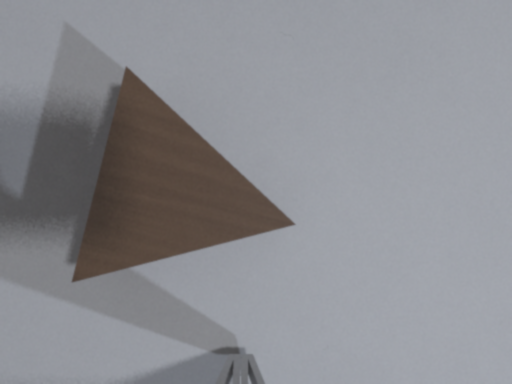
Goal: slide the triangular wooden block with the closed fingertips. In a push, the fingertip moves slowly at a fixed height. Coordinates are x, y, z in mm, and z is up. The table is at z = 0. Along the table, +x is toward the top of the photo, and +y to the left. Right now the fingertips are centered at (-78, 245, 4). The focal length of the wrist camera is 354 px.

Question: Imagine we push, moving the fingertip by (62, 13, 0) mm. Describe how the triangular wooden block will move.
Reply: It slides, and turns counterclockwise by about 30° (seen from above).
